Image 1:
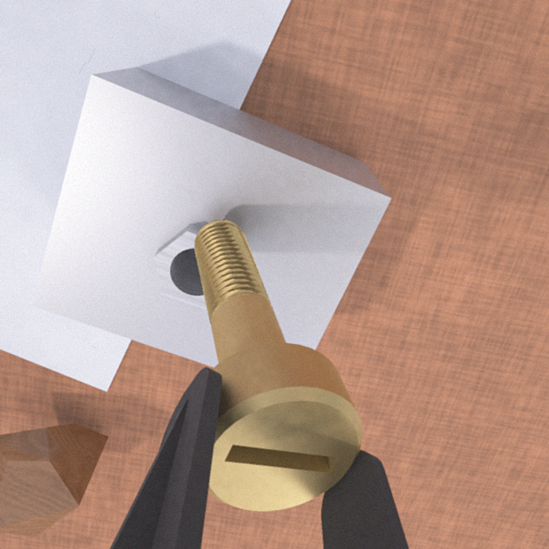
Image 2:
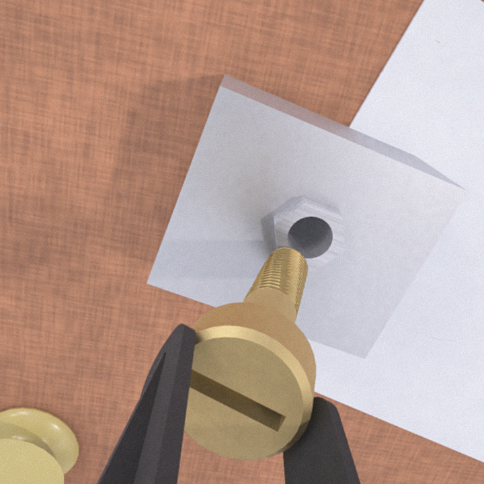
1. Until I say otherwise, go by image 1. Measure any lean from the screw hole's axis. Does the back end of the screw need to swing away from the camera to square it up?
No

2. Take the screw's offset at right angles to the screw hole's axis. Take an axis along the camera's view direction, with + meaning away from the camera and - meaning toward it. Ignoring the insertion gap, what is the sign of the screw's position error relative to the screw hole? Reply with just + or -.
-

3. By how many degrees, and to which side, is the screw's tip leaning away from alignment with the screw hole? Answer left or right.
14 degrees, left

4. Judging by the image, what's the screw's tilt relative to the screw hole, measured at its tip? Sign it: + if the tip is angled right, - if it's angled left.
-14°

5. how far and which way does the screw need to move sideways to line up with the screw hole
5.5 mm left

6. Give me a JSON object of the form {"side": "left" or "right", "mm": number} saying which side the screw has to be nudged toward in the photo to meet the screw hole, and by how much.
{"side": "left", "mm": 5.5}

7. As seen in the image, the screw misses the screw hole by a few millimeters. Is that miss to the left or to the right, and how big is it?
To the right, 5.5 mm
